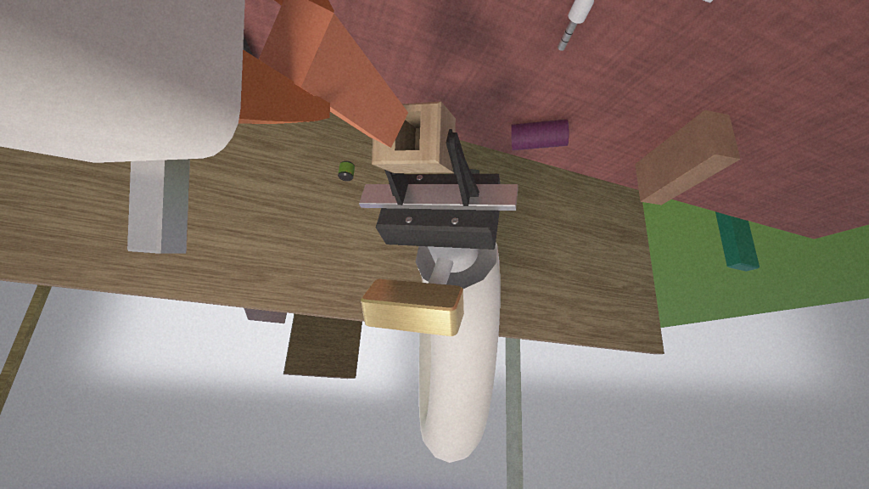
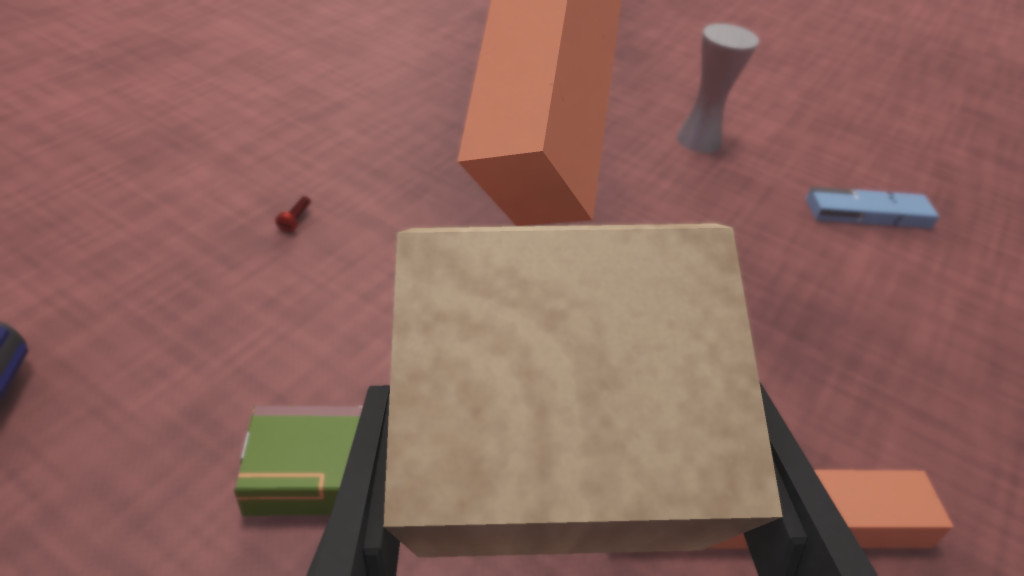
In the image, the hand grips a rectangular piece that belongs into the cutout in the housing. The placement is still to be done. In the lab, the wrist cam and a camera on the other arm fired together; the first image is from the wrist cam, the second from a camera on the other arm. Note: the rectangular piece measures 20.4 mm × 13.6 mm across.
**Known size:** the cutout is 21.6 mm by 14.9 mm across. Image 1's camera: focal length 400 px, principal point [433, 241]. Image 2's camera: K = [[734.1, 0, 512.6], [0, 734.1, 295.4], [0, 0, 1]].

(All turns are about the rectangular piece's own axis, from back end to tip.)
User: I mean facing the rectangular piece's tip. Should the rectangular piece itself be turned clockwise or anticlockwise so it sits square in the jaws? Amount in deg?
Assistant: Clockwise, 25°
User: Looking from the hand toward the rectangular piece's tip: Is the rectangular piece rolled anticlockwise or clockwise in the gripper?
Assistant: Clockwise
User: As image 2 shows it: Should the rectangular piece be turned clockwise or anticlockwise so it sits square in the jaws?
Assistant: Clockwise
